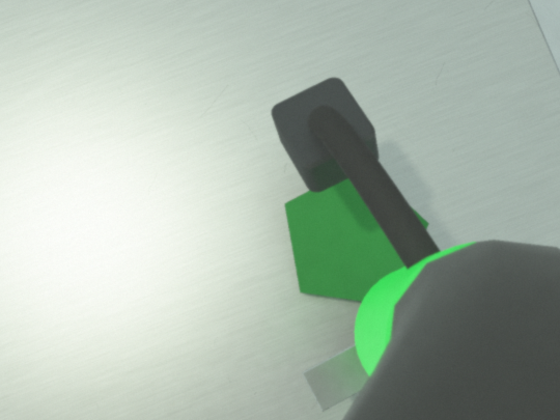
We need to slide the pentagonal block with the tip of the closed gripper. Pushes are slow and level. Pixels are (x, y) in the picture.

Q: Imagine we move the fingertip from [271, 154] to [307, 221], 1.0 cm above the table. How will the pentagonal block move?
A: It slides, and turns counterclockwise by about 10° (seen from above).
